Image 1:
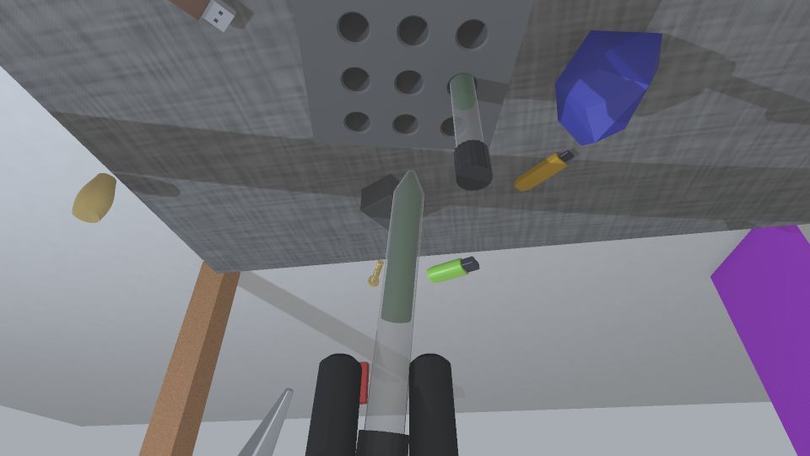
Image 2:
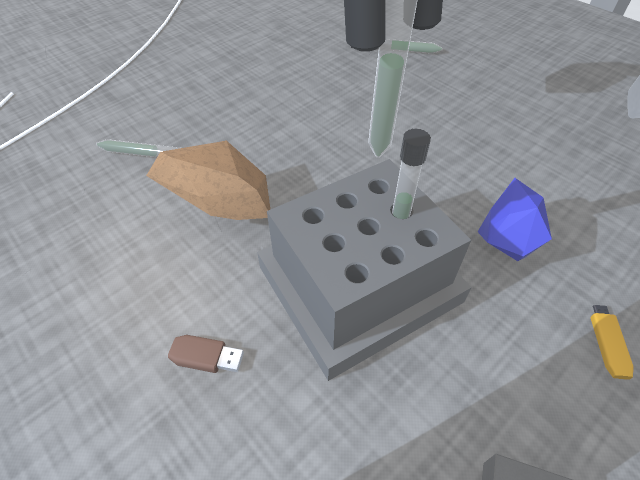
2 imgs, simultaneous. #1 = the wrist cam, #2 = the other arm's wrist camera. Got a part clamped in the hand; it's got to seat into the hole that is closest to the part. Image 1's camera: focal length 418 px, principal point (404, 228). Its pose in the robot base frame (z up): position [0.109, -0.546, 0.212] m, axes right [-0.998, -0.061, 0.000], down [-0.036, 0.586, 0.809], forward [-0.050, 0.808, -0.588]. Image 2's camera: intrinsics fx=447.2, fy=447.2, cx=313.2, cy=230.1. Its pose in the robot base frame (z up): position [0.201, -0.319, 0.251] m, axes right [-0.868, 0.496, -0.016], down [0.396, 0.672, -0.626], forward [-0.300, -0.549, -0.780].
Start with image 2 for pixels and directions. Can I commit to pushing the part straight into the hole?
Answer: No. Swing the part's rear end 8 degrees away from the viewer, pivoting on its tip. Then guide it straight in.
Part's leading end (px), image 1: (411, 172)
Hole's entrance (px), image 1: (409, 83)
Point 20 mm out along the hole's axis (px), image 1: (409, 114)
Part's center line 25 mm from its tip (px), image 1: (404, 235)
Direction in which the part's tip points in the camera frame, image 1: [0.09, -0.87, 0.49]
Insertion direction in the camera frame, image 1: [0.00, -0.81, 0.59]
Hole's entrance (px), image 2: (368, 226)
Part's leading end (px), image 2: (378, 155)
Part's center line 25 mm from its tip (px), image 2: (383, 116)
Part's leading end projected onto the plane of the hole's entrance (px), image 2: (369, 225)
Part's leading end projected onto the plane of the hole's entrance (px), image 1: (410, 83)
